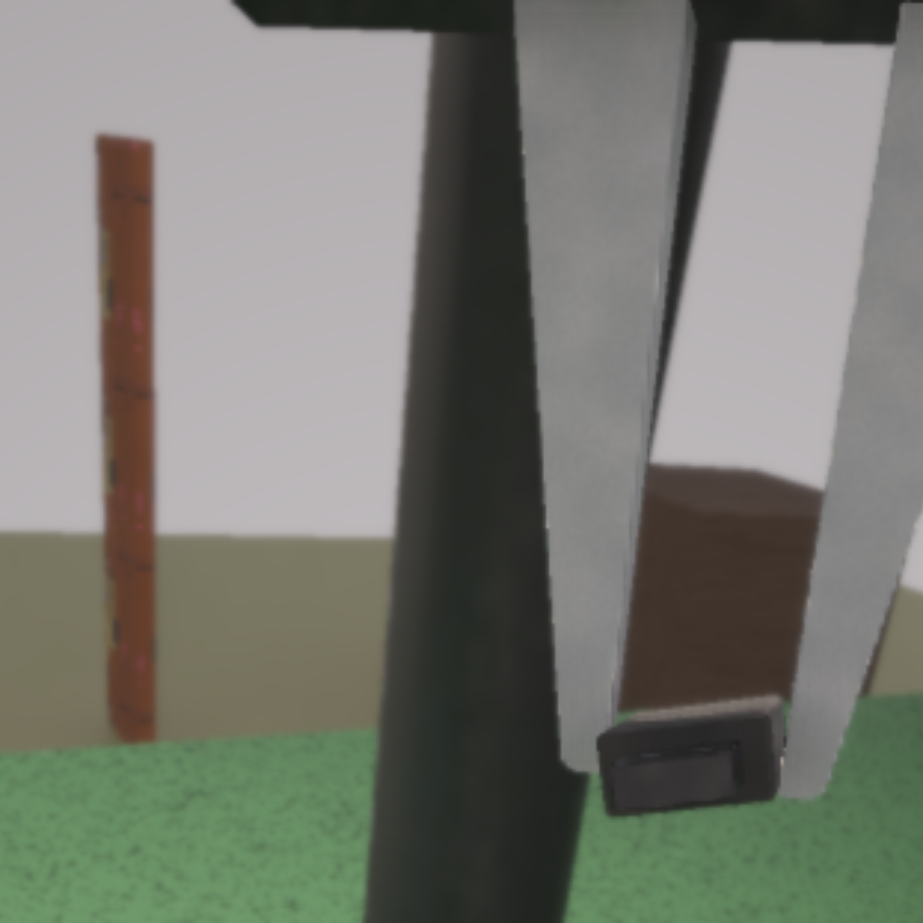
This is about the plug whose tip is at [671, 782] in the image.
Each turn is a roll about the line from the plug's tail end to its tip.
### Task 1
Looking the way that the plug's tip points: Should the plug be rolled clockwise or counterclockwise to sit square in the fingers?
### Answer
counterclockwise
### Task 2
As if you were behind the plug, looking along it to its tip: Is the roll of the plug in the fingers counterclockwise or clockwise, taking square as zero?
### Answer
clockwise
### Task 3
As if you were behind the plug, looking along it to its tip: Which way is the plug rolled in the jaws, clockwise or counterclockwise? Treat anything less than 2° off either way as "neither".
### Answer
clockwise
